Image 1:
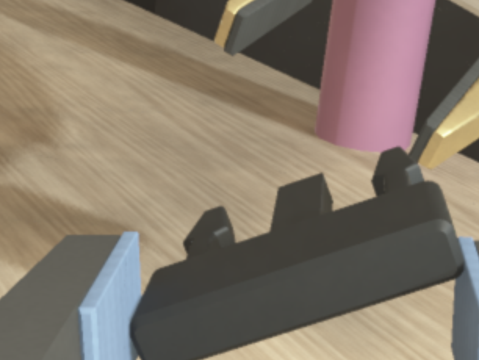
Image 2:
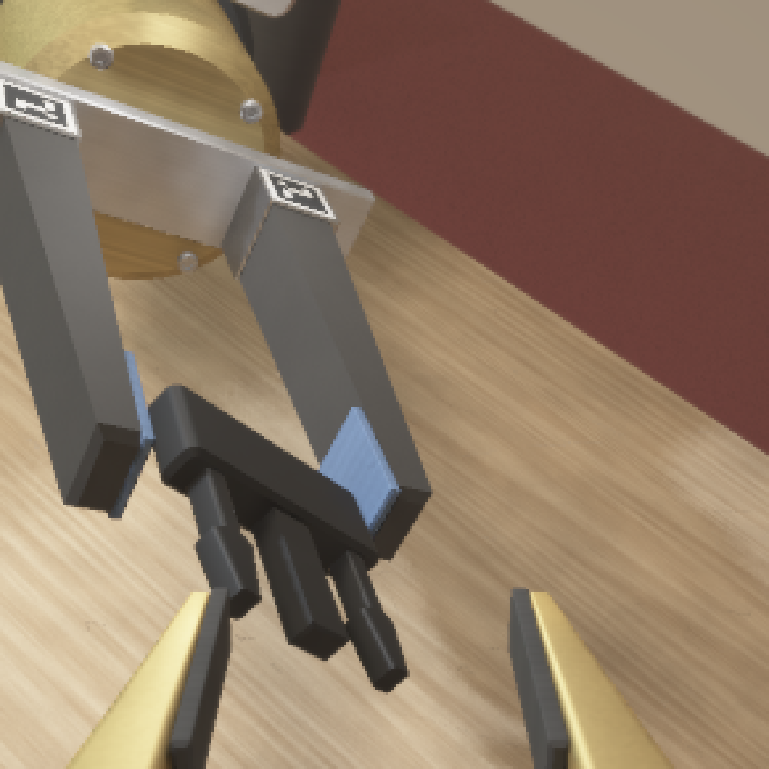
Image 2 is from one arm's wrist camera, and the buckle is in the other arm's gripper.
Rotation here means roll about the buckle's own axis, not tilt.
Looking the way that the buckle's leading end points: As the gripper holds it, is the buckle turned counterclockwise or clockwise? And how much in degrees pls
20° counterclockwise
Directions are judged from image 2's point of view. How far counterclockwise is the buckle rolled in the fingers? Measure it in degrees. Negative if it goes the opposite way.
-20
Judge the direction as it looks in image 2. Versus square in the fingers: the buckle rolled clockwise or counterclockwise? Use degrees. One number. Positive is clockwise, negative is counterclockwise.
20
